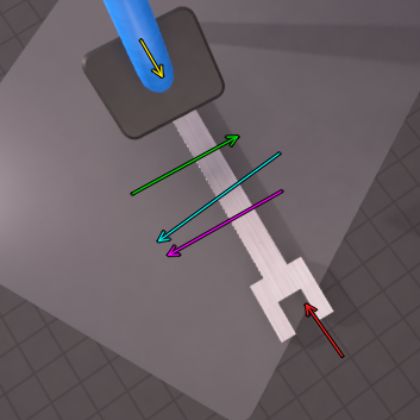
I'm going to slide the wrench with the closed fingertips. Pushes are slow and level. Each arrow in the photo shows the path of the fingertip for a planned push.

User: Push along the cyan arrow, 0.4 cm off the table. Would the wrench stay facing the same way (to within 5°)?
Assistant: No.

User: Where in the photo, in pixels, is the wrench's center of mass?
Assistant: [234, 201]

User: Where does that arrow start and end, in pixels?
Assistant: From [279, 153] to [158, 241]
